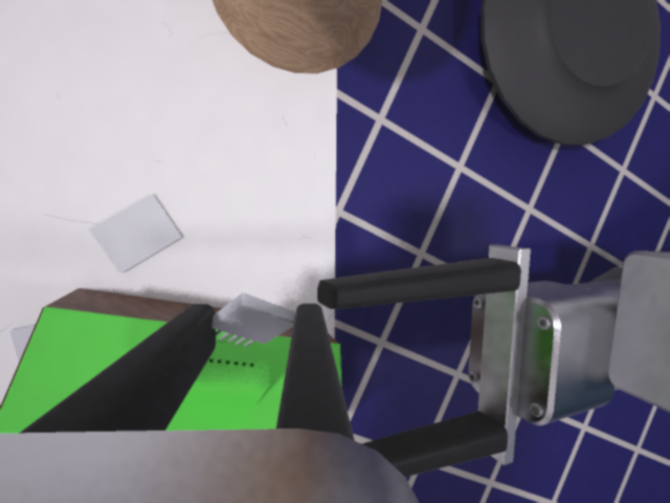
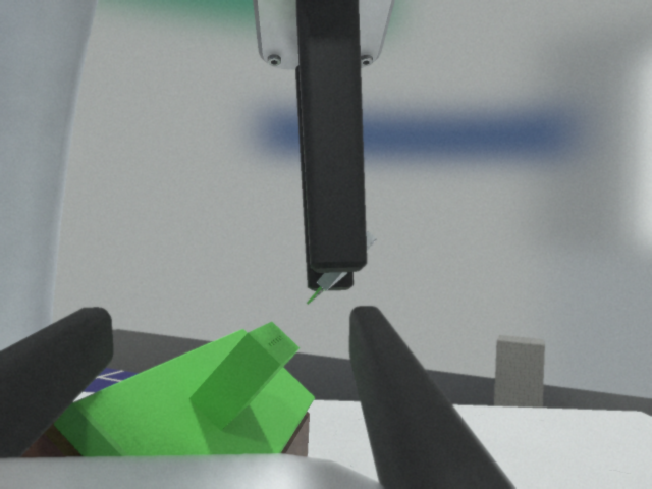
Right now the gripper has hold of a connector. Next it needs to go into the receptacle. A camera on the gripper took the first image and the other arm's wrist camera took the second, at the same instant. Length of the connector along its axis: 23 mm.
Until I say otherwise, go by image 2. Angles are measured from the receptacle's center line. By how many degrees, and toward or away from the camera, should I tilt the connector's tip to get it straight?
21 degrees, toward the camera.
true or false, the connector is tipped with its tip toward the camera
false
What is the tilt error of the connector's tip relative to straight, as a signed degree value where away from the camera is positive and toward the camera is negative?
+21°
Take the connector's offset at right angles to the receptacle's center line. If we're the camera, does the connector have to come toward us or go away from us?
toward us
